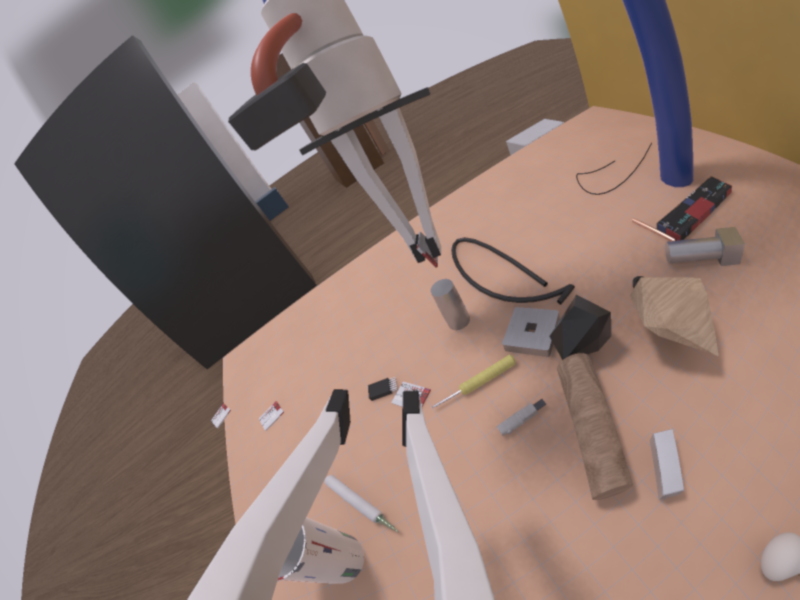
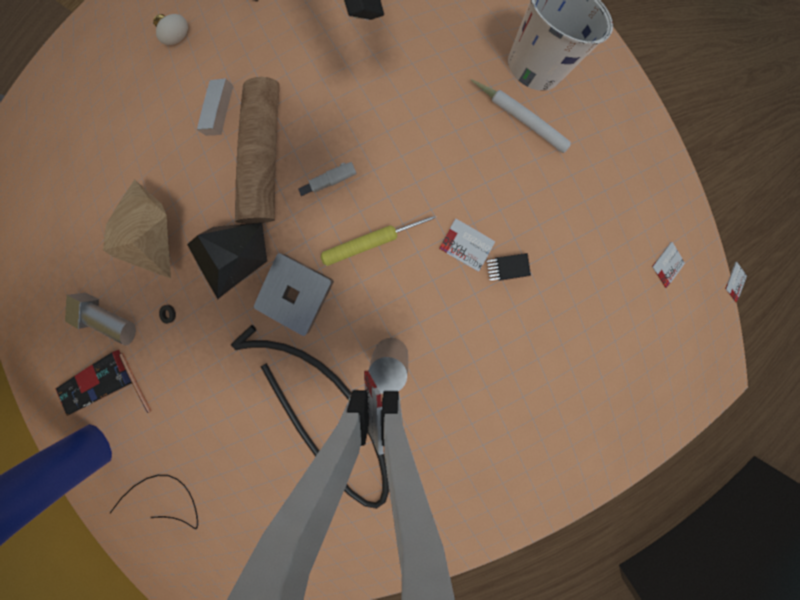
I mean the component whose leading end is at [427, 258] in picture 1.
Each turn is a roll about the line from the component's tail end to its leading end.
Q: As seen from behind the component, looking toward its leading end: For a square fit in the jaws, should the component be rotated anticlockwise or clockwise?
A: anticlockwise
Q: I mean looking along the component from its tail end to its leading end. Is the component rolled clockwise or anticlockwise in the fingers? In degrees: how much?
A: clockwise, 19°
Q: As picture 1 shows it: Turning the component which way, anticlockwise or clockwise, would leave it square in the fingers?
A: clockwise
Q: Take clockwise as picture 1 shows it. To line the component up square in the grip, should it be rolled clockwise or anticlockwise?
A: clockwise
